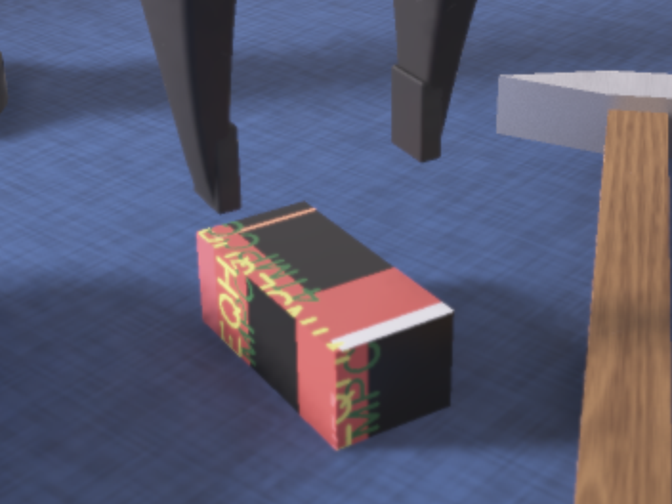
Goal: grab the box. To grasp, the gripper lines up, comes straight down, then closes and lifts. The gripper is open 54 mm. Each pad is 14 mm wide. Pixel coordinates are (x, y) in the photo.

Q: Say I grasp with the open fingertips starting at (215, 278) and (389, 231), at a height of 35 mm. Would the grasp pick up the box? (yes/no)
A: no
